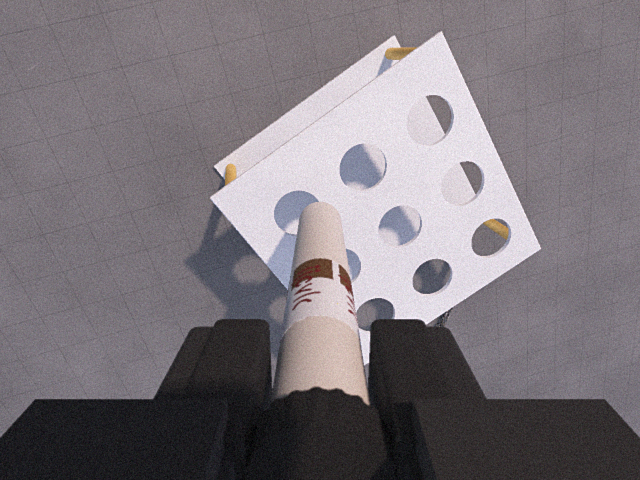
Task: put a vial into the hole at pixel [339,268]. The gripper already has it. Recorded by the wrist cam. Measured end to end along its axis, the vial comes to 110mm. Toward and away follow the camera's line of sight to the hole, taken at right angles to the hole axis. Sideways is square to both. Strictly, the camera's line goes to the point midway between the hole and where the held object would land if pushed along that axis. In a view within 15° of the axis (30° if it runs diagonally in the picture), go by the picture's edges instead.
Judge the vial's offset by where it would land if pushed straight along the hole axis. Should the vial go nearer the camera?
No
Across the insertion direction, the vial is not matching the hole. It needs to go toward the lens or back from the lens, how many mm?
Back from the lens, 29.5 mm.
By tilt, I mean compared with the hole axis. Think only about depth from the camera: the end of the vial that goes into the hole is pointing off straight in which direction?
Away from the camera
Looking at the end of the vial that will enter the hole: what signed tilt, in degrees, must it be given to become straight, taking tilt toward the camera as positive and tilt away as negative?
8.4°
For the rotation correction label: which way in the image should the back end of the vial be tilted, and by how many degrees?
Right, 7.9°
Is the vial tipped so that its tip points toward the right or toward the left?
Its tip points toward the right.
